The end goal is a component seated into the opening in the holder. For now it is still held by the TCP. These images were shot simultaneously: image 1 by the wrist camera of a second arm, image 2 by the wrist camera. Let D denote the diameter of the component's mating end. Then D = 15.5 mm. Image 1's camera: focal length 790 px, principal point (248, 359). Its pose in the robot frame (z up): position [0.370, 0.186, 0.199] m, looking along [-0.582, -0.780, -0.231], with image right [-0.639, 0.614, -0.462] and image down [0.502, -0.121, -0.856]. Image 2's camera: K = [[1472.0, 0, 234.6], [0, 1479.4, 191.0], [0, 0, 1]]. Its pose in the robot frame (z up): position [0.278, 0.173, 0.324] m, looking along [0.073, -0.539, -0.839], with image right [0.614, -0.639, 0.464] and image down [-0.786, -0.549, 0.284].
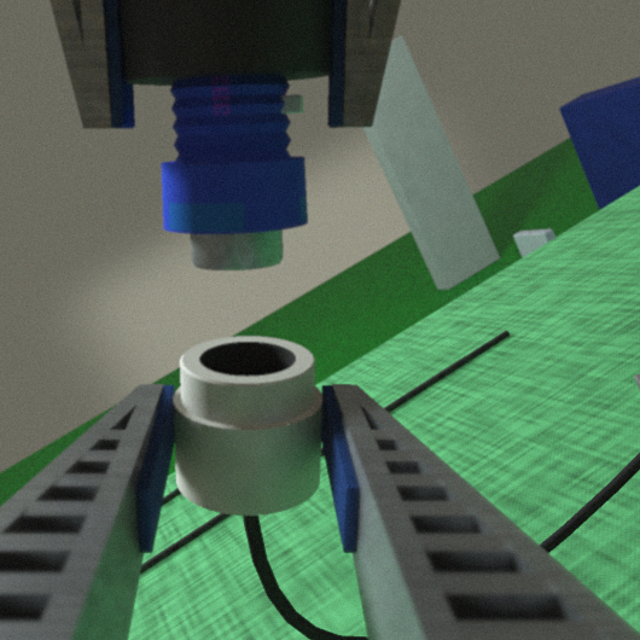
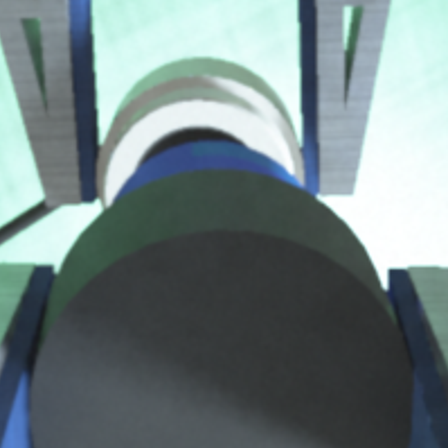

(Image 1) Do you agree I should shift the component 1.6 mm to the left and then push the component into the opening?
No. That move goes the wrong way. Swing the component's tail end 5° toward the viewer, pivoting on its tip. Move the component 1.6 mm to the right. Then push it straight in.
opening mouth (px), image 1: (247, 358)
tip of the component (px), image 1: (237, 262)
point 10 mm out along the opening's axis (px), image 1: (247, 304)
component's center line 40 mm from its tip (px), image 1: (226, 6)
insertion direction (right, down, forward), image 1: [0.00, 0.93, 0.36]
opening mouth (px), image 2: (198, 193)
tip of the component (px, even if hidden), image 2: (210, 226)
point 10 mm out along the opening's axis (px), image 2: (197, 213)
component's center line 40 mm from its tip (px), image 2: (221, 381)
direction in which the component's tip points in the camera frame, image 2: [-0.04, -0.31, 0.95]
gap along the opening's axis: 17.4 mm
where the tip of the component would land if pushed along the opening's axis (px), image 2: (211, 190)
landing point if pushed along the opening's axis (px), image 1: (238, 358)
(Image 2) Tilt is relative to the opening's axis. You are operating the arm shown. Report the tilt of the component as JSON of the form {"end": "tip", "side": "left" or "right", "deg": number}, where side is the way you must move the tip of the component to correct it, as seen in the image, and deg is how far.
{"end": "tip", "side": "right", "deg": 2}
